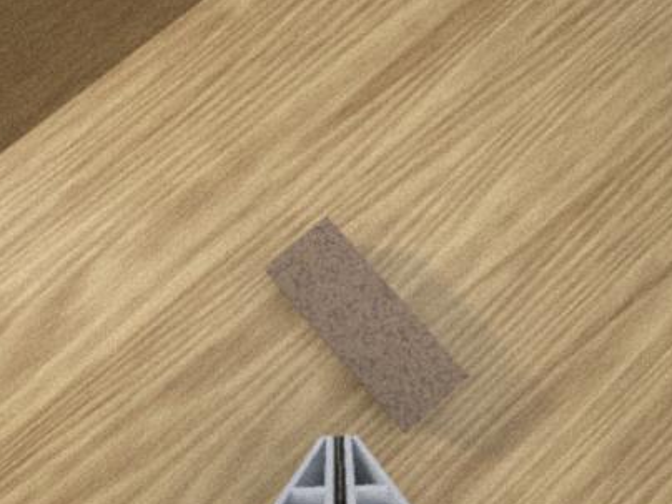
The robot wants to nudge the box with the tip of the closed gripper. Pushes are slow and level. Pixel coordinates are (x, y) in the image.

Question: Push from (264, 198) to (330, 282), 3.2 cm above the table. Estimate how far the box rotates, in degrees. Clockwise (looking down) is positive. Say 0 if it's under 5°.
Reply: 0
